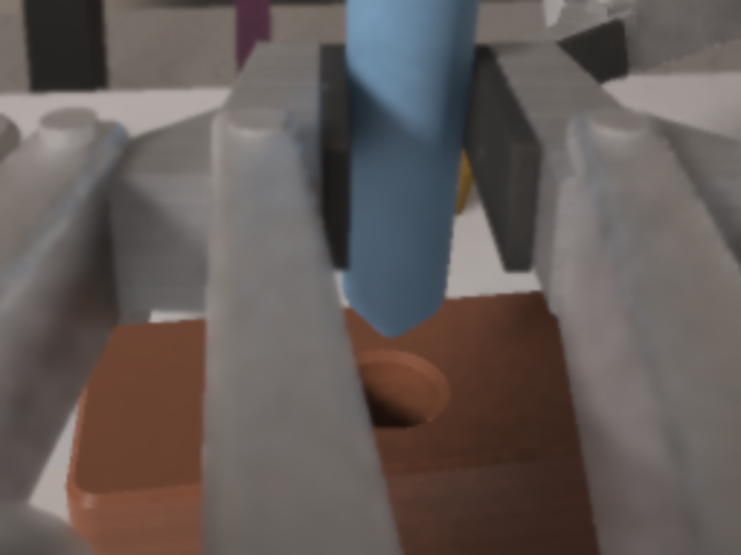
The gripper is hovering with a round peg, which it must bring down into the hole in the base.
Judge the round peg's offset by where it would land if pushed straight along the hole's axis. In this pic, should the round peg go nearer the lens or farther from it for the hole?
Farther
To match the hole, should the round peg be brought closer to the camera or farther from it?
Farther
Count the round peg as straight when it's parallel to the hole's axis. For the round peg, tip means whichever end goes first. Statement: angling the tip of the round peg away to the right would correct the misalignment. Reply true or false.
true
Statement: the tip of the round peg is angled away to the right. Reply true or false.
false
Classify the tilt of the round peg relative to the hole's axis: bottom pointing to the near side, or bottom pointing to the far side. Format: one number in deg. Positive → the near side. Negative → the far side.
-18
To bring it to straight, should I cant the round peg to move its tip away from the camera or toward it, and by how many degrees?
Tip toward the camera, 18°
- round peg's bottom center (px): [391, 325]
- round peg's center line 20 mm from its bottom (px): [398, 215]
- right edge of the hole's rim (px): [440, 389]
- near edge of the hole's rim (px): [385, 422]
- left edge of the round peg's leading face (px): [376, 324]
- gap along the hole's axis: 14.9 mm
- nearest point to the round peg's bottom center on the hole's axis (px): [387, 294]
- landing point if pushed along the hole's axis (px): [389, 422]
